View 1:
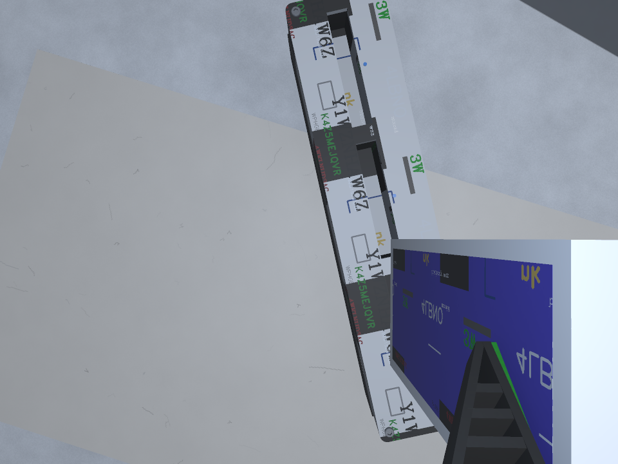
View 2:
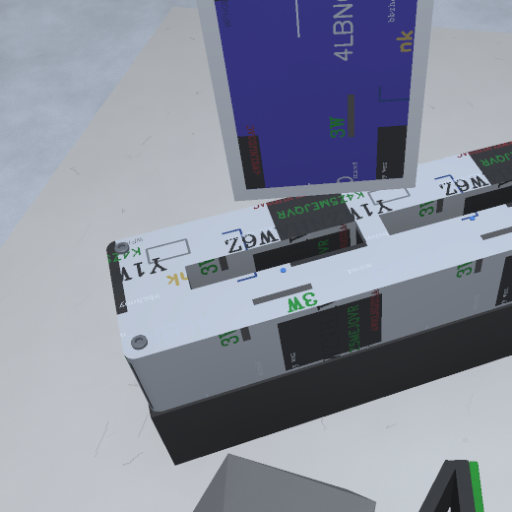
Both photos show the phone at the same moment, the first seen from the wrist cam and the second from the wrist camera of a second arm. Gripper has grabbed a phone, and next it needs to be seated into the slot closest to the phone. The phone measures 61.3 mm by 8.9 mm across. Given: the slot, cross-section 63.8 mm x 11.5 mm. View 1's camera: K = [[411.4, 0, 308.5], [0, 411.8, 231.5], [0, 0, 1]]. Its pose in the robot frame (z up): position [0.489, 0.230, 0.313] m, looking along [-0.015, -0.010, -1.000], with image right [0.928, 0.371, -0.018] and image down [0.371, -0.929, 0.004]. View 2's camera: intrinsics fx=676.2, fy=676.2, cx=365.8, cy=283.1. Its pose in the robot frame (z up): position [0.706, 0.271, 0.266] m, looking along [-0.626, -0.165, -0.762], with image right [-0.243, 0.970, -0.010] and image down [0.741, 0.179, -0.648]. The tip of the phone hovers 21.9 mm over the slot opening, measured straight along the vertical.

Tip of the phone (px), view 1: (399,301)
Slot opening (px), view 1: (408,330)
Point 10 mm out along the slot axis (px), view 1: (412,335)
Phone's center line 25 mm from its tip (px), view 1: (413,310)
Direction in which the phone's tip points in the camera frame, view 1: [-0.02, 0.02, 1.00]
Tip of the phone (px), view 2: (324,185)
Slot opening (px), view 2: (276,254)
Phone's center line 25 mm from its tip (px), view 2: (322,127)
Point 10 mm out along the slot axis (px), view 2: (273,234)
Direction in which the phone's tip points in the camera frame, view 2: [-0.02, 0.62, 0.79]
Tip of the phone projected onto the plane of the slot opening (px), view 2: (328,230)
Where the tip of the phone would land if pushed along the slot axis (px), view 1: (391,294)

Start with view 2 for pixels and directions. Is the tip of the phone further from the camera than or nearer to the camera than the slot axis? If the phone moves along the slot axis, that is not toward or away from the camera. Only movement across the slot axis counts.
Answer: Further

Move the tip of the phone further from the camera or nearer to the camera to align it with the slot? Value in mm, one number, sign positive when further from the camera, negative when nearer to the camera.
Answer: -8.9

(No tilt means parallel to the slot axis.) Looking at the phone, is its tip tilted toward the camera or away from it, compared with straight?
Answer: away

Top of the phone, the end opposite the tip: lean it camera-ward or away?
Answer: Away

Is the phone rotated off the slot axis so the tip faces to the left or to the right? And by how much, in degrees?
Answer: 1° left

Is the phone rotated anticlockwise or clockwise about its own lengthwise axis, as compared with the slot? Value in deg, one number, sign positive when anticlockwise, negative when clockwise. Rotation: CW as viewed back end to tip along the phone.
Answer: -13

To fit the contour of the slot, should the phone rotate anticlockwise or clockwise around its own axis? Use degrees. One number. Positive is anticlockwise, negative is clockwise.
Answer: 13

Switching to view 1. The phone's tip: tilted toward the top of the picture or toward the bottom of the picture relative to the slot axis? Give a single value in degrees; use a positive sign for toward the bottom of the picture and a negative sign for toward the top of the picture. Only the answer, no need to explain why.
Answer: 1

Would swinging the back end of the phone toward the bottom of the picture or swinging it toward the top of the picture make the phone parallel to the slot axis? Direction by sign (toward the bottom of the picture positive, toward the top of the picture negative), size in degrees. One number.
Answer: 1

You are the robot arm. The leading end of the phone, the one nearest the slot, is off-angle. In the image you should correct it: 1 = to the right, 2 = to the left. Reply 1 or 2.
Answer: 1
